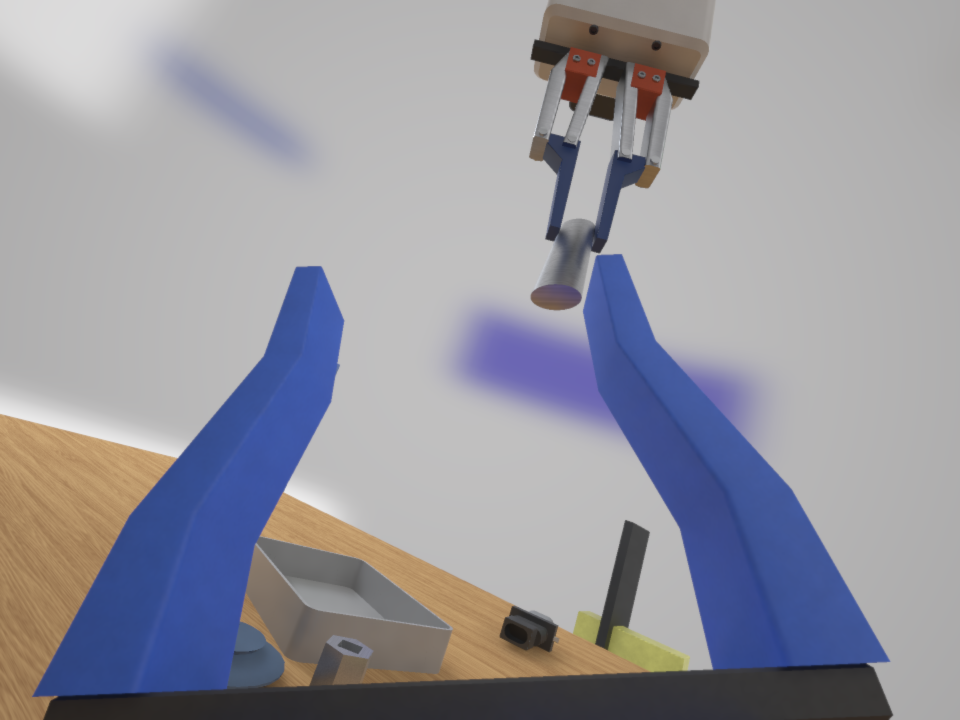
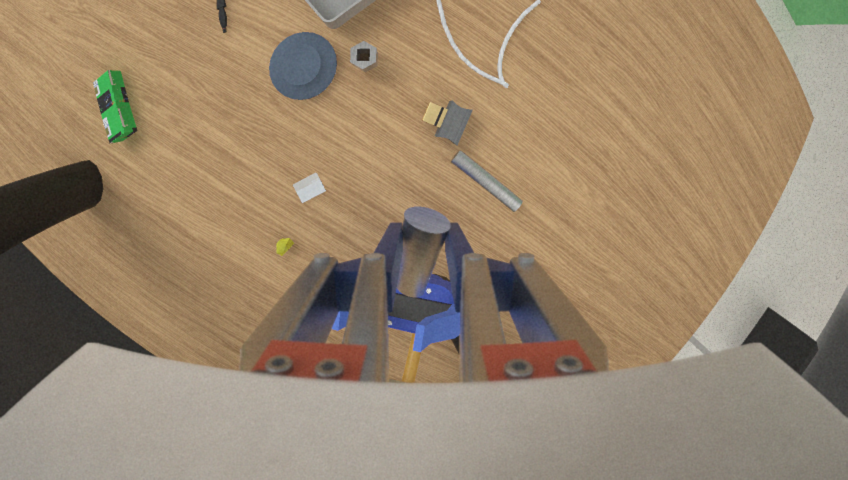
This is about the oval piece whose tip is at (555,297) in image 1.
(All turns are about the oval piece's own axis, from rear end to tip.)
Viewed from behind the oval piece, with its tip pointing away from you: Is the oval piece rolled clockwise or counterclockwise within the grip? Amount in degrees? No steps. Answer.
clockwise, 18°
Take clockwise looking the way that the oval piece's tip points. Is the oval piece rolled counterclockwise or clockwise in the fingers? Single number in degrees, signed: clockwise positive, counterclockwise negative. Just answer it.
18
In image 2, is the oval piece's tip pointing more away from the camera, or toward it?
away
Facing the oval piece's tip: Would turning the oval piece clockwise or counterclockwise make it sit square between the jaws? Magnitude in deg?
clockwise, 18°
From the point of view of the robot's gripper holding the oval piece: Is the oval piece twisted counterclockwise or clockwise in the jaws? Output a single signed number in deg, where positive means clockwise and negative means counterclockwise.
18
